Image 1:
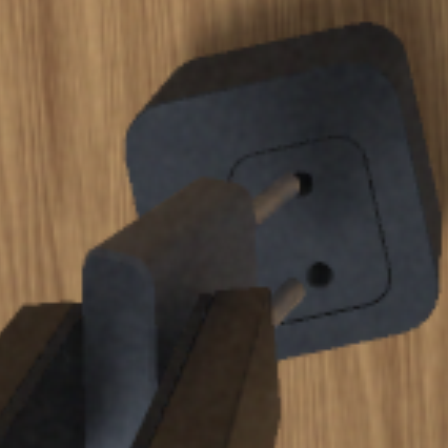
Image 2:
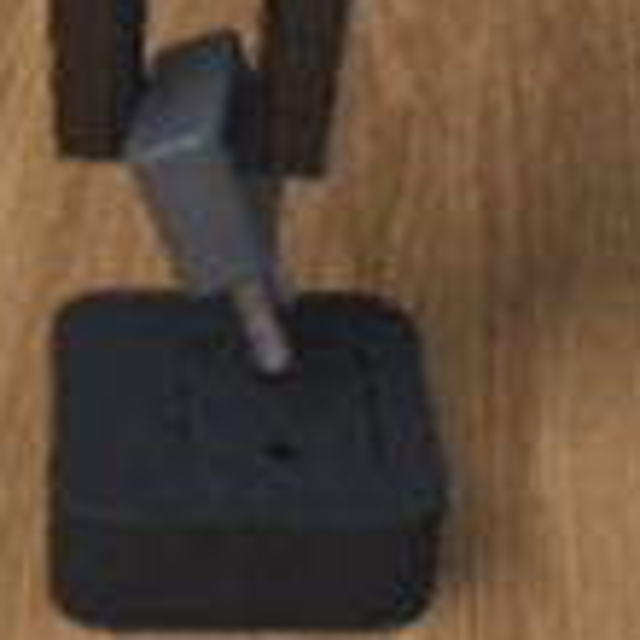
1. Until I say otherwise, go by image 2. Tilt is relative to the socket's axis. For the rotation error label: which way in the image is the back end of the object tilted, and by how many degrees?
Left, 24°
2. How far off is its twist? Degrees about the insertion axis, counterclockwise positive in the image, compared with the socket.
-8
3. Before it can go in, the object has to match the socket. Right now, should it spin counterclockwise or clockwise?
counterclockwise
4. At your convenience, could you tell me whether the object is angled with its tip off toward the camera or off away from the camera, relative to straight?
Toward
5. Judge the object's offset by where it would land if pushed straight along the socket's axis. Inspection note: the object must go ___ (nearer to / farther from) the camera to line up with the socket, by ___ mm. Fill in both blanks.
Nearer to, 5.5 mm
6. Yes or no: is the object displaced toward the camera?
No
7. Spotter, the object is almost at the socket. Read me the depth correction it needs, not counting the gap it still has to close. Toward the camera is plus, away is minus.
+5.5 mm
